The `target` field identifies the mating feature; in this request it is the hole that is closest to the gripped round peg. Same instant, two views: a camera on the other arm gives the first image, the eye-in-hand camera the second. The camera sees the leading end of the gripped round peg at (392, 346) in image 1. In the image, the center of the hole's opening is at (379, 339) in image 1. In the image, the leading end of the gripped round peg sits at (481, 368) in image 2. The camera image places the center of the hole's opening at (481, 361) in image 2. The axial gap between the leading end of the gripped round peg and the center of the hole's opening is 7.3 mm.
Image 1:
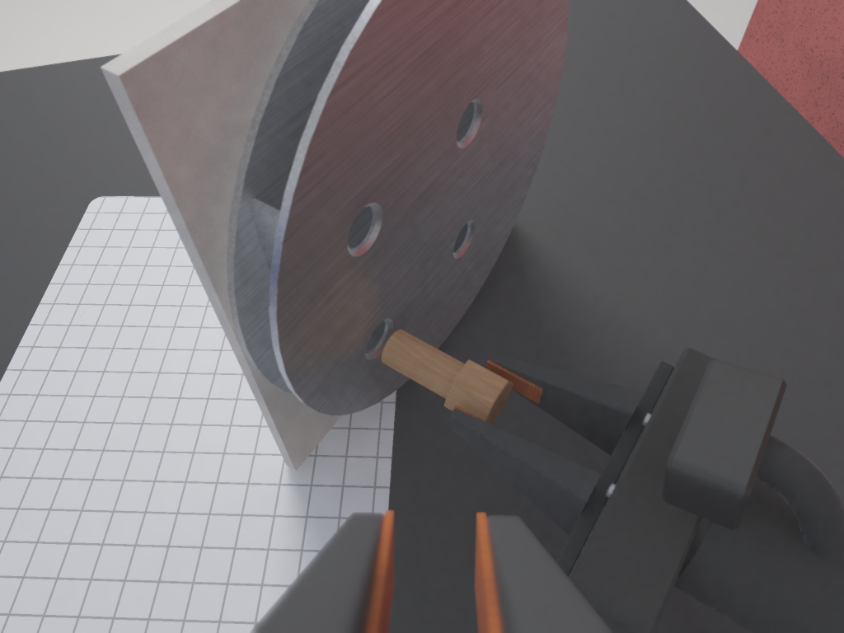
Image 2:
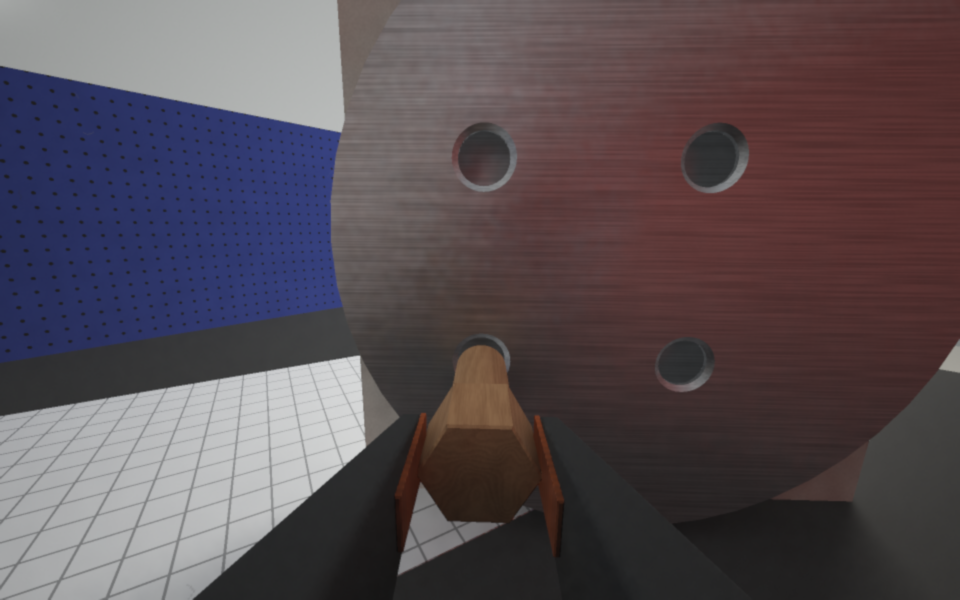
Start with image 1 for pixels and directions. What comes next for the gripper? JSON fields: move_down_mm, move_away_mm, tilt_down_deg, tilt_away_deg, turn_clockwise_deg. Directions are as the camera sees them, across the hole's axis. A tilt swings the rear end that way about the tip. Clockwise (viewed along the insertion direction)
{"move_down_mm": 0.0, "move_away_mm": 0.1, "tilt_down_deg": 0, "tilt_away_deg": 0, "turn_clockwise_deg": 0}
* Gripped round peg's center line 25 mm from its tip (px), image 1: (438, 372)
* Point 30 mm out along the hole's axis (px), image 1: (434, 369)
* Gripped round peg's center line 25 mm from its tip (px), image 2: (480, 403)
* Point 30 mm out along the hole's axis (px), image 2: (480, 399)
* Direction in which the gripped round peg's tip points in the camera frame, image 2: [0.03, -0.22, 0.98]
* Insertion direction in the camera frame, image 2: [0.03, -0.22, 0.98]
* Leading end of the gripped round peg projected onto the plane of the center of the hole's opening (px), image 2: (481, 360)
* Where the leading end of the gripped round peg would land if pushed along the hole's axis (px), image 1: (379, 339)
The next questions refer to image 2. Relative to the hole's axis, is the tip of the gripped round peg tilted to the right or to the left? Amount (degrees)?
0°
